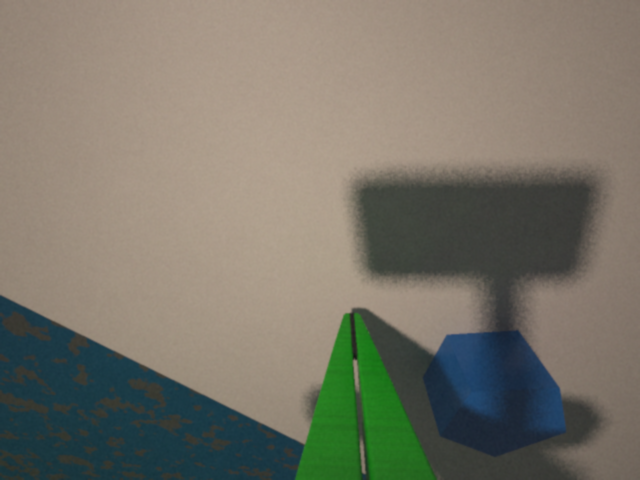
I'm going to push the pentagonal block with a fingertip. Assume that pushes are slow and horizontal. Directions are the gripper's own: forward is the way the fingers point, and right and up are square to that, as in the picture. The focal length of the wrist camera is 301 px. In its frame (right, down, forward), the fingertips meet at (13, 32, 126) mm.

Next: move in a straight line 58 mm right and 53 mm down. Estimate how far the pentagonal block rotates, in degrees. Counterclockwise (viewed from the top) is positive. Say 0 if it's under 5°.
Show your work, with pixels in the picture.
The push goes from (351, 316) to (463, 398).
In the picture, it goes mostly right.
The center of mass is at (489, 390). Projected to the push's height, it's at (484, 380).
The push's line passes below the center of mass.
Pushing right, below the center of mass, turns it counterclockwise.
Answer: 40

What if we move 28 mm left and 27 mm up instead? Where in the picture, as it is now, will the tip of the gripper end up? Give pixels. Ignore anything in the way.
(280, 260)
